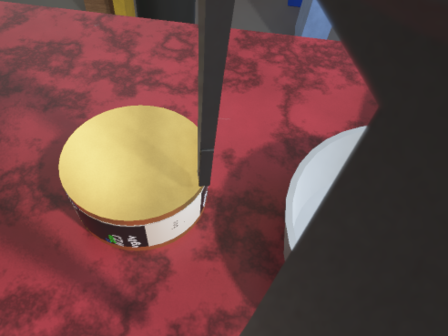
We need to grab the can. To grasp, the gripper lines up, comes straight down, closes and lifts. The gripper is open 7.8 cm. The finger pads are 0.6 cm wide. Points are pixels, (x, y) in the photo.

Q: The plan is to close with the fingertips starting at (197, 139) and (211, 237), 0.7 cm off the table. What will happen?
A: A finger catches its edge, and pushes it aside.
